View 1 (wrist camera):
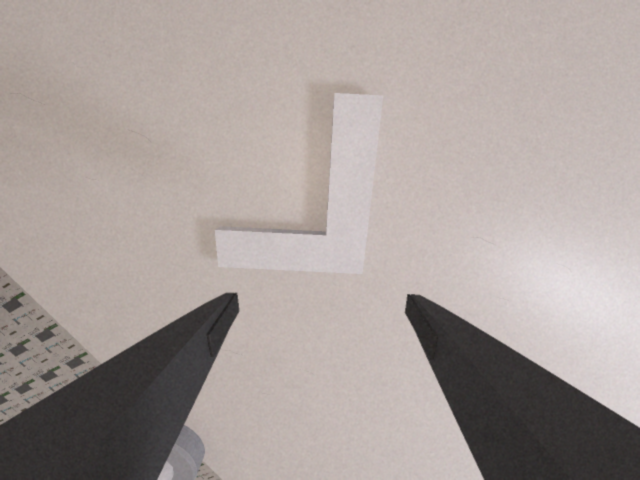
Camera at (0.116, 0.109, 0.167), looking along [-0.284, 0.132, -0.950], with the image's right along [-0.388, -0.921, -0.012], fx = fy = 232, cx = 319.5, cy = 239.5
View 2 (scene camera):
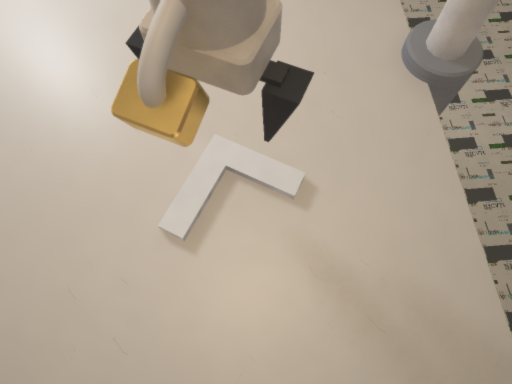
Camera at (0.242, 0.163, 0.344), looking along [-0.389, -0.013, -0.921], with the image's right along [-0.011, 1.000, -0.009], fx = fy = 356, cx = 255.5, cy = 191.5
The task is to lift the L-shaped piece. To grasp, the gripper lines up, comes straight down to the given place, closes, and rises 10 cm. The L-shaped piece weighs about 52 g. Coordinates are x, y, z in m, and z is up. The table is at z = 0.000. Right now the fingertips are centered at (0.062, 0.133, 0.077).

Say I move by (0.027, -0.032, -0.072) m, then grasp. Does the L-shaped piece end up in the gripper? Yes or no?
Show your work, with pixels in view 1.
Open fingertips: (295, 197) and (403, 197)
Their height above the table: 0.006 m
Way in: clear.
The fingers overlap it by 0.004 m from their tips.
Width at the pads: 0.029 m
Once gripped, the pads press on it head-on.
Weight: about 52 g
Center of mass: (316, 216), 0.027 m horizontally from the middle of where it's gripped
The pads can hold that.
Answer: Yes

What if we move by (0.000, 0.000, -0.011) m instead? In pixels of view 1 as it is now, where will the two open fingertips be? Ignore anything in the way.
(246, 289) and (398, 290)

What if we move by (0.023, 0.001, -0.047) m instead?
(245, 229) and (367, 230)

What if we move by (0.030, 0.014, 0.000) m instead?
(176, 256) and (353, 257)

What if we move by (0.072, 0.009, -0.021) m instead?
(159, 155) and (324, 155)
